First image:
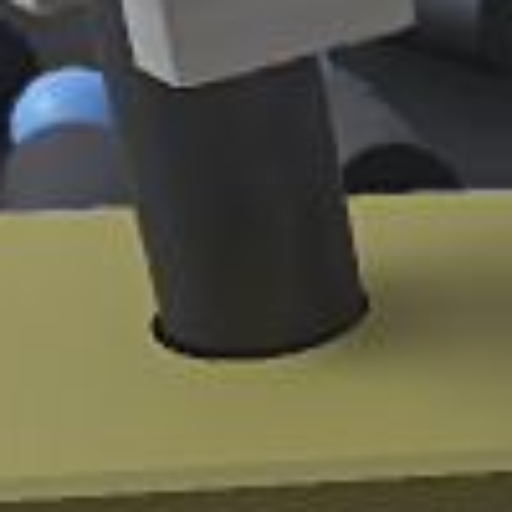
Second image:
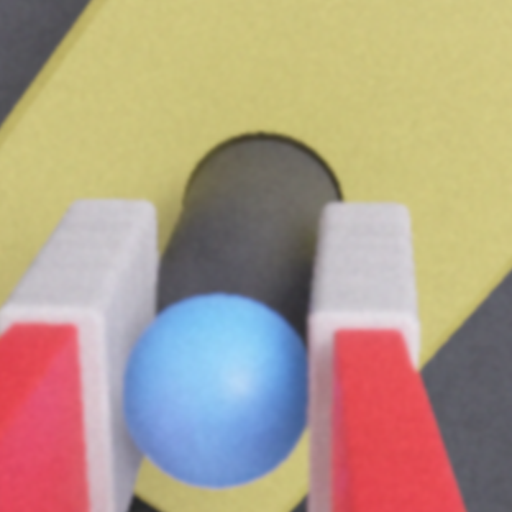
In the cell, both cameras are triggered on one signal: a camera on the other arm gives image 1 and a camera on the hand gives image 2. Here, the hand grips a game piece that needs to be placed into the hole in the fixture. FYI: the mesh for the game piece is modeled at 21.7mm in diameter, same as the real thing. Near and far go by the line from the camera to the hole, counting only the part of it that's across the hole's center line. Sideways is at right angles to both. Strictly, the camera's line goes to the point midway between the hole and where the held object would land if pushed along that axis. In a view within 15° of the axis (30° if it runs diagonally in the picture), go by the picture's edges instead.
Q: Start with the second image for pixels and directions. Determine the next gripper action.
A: It's lined up and straight, so guide it straight in.
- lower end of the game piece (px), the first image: [264, 310]
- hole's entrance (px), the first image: [261, 313]
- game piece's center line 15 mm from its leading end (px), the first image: [237, 183]
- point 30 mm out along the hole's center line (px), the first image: [205, 50]
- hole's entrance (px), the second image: [263, 210]
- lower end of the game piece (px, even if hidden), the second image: [263, 213]
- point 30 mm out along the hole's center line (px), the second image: [245, 288]
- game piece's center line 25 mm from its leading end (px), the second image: [247, 276]
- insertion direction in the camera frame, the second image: [0.05, -0.35, 0.93]
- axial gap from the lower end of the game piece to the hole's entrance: 0.2 mm
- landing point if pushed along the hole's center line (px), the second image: [263, 213]
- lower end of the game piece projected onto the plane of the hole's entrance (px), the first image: [264, 312]
